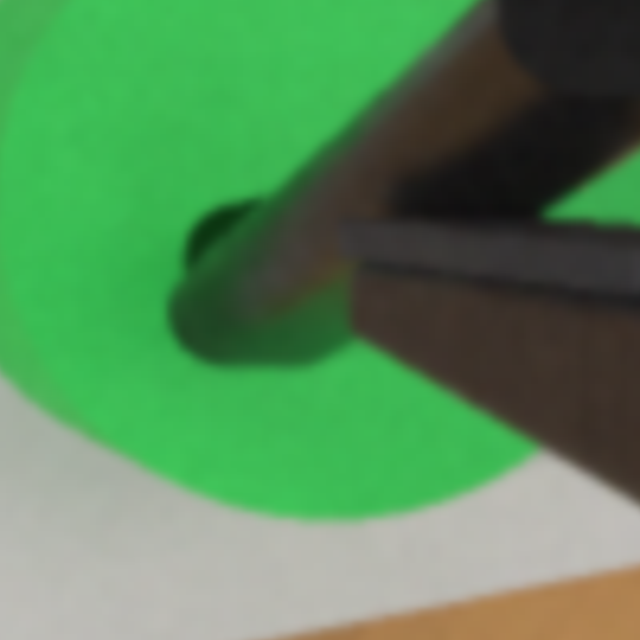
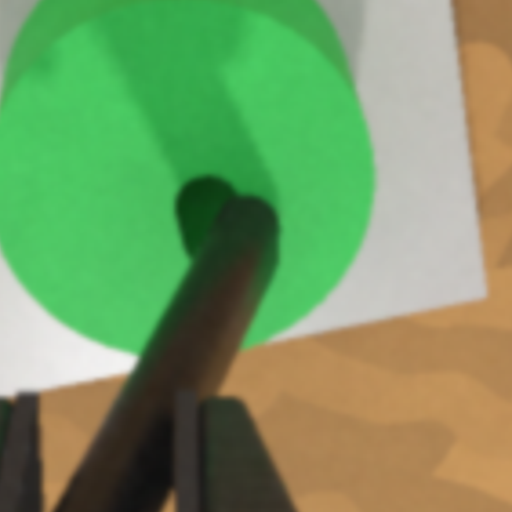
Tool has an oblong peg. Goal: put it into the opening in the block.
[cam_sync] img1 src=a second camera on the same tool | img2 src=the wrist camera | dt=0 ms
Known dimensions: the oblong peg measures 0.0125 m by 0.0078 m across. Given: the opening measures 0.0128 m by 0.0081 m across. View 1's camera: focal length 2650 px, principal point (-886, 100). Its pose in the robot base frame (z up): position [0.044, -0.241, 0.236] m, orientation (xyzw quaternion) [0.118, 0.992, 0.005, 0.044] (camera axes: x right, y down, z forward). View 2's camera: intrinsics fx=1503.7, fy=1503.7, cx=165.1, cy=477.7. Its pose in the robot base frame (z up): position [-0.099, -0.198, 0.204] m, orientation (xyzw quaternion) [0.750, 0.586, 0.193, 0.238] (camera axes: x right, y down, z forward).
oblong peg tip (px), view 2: (249, 239)
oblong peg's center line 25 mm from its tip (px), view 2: (191, 352)
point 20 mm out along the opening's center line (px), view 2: (217, 303)
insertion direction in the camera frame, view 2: [-0.01, -0.58, 0.81]

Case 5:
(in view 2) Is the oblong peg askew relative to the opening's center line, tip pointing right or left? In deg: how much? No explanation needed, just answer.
18 deg right

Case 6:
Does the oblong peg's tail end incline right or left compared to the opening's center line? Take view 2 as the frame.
left

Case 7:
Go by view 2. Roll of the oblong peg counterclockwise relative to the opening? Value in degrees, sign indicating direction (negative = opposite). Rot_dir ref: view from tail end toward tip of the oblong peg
-13
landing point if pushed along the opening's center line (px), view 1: (249, 313)

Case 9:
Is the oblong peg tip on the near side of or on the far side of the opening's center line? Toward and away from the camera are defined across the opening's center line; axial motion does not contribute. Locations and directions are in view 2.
far side
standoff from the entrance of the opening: 1 mm
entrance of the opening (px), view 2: (211, 223)
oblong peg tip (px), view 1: (256, 315)
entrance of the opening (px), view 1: (272, 250)
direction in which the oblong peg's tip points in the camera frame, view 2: [0.29, -0.61, 0.74]

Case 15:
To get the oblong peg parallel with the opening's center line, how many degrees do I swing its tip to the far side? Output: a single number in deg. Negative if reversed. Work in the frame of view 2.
2

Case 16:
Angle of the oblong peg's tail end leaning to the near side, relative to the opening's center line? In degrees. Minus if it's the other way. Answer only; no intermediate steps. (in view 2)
-2
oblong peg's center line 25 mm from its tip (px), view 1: (361, 233)
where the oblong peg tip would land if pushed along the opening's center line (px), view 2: (248, 234)
